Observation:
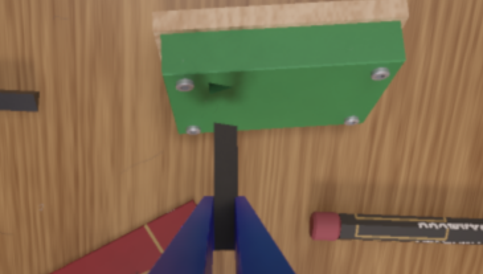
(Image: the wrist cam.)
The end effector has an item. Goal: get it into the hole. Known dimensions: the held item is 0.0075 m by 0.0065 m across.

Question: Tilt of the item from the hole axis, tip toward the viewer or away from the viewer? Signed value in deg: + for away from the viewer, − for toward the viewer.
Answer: -5
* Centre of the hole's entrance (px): (217, 88)
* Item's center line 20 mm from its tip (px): (221, 198)
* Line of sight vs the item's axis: 75 degrees
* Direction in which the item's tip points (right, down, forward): [0.00, -0.99, 0.11]
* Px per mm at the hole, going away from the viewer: 1.5
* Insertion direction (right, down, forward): [-0.06, -0.98, 0.19]
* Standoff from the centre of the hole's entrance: 11.2 mm
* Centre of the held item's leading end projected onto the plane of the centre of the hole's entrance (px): (219, 87)
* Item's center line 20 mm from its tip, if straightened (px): (226, 197)
